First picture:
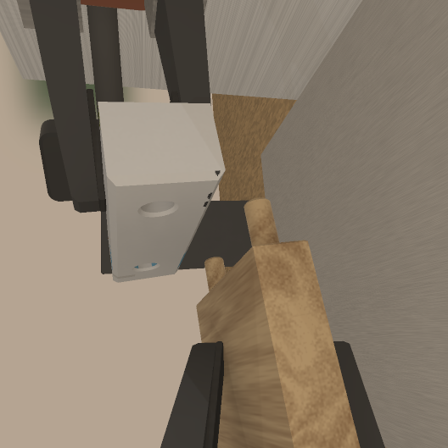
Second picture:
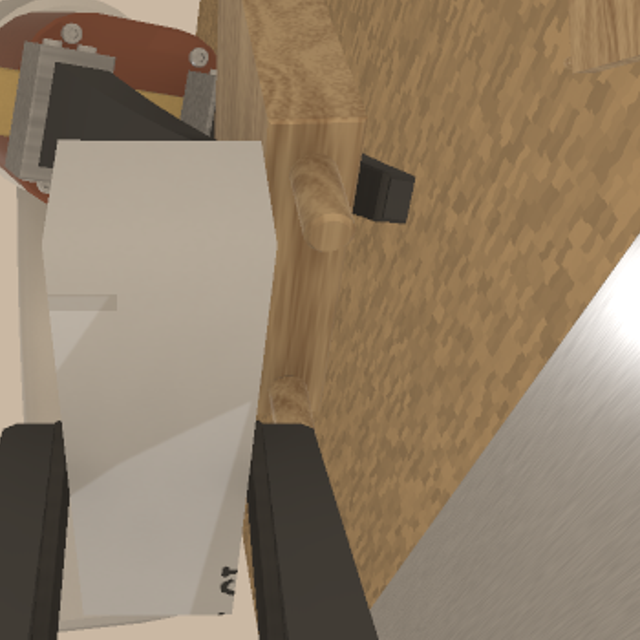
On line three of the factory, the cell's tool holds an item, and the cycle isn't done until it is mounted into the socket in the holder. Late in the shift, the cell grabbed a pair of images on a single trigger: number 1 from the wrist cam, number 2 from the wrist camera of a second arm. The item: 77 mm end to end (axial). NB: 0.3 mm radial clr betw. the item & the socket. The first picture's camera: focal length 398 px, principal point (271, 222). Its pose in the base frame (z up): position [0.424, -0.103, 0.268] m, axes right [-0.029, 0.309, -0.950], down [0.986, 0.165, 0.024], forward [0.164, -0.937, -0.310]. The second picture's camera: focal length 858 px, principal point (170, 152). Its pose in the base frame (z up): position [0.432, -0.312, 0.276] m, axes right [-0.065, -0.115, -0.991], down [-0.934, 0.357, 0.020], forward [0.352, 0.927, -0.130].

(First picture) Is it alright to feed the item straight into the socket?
No. Shift the item 20.1 mm left and 4.6 mm to the near side. Then push it straight in.

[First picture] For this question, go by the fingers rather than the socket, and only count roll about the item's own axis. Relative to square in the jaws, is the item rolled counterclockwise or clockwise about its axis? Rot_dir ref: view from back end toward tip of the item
Clockwise

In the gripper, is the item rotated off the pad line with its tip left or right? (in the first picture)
Left
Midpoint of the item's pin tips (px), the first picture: (231, 235)
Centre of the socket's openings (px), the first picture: (151, 243)
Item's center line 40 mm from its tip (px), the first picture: (261, 395)
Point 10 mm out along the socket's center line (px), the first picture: (157, 283)
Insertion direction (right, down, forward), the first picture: [-0.23, -0.92, 0.31]
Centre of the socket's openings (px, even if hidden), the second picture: (150, 361)
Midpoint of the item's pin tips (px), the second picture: (312, 358)
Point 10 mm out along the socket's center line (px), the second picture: (151, 302)
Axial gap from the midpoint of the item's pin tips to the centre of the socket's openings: 0.3 mm
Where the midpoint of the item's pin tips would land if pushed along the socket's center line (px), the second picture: (313, 360)
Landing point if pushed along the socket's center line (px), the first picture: (231, 234)
